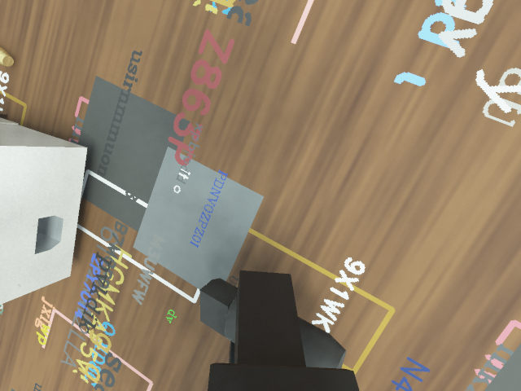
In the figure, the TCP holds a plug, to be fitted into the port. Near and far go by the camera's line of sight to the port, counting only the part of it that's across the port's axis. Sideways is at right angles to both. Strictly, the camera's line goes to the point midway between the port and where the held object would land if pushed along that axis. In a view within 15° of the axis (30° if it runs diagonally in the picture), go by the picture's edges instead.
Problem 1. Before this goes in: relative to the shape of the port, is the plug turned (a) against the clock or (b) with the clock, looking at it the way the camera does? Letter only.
a
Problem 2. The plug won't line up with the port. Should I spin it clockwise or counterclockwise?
Spin it 17.8° clockwise.
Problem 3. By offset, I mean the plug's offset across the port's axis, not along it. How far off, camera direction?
1.2 mm too far from the camera.
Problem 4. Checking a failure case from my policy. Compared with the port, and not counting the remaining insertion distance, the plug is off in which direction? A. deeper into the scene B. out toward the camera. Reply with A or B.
A
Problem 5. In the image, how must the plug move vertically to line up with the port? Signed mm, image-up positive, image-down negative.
-2.4 mm
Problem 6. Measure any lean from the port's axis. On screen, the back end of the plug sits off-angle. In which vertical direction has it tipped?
Down
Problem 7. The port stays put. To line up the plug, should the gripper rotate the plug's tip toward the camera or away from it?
Rotate the tip 10.5° toward the camera.
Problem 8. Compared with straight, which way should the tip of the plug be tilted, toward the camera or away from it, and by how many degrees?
Toward the camera, 10.5°
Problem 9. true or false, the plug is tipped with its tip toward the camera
false
